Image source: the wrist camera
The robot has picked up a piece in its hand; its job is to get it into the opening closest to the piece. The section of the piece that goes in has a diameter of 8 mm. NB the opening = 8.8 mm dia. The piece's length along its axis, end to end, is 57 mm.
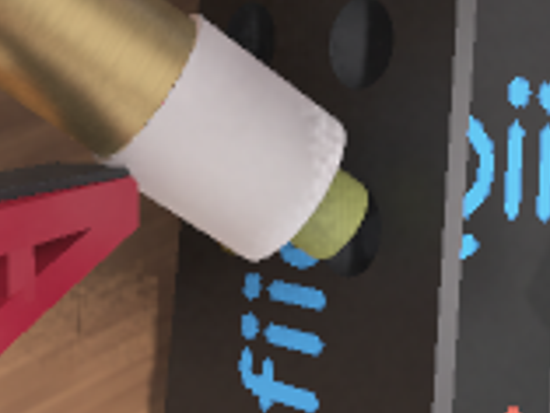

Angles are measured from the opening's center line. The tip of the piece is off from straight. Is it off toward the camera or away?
toward

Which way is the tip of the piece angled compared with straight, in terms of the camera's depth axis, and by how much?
Toward the camera, 15°

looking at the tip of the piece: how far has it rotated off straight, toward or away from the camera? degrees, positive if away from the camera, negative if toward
-15°

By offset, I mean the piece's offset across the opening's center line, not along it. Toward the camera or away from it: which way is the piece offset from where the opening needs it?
Toward

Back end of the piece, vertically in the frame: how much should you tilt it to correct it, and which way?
29°, down

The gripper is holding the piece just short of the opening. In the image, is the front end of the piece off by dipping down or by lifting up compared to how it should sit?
down
